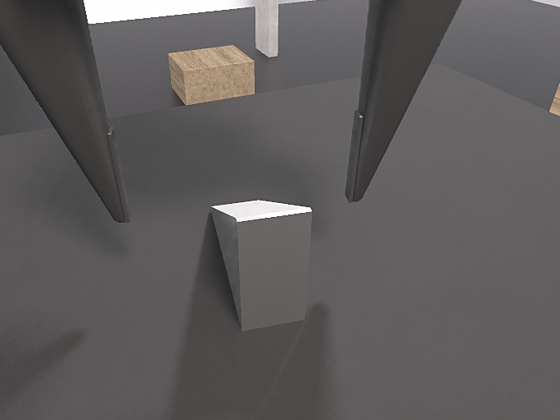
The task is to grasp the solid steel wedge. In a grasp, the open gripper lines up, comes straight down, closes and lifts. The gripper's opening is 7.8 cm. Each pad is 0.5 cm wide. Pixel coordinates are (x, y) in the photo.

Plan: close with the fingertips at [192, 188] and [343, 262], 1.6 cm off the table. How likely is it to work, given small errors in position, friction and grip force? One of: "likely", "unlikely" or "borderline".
unlikely
